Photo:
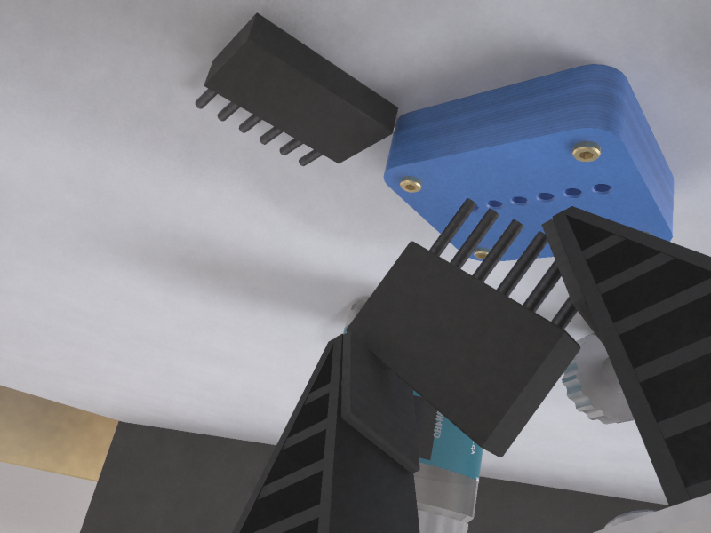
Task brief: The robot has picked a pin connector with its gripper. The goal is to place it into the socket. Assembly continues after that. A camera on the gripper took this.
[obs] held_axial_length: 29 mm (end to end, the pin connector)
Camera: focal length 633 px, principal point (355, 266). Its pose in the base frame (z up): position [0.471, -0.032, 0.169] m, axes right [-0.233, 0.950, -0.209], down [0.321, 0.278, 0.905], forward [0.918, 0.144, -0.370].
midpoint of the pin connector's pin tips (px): (531, 229)
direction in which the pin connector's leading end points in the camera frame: [0.59, -0.81, 0.02]
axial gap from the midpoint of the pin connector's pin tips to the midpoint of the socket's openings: 16.3 mm
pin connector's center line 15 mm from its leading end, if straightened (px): (519, 323)
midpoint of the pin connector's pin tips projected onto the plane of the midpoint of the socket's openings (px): (542, 138)

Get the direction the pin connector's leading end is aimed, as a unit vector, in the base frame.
[-0.38, 0.34, -0.86]

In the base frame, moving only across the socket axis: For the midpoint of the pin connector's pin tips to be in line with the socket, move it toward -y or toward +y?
+y

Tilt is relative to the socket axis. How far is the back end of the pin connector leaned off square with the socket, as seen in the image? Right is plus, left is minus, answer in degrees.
-28°

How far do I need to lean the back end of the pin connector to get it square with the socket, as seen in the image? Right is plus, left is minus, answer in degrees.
28°

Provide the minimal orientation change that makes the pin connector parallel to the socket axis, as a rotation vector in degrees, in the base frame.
[-20, -23, 0]

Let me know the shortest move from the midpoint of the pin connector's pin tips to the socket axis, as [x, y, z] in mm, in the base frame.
[17.7, 7.8, 0.0]

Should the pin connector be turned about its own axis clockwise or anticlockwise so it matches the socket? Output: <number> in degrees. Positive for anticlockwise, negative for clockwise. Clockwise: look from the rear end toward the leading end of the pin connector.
0

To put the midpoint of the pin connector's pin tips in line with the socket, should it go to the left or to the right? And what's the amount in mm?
left, 0.4 mm

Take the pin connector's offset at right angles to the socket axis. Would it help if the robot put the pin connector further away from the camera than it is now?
Yes

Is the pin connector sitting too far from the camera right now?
No

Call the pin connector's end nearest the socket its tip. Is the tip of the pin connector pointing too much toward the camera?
Yes
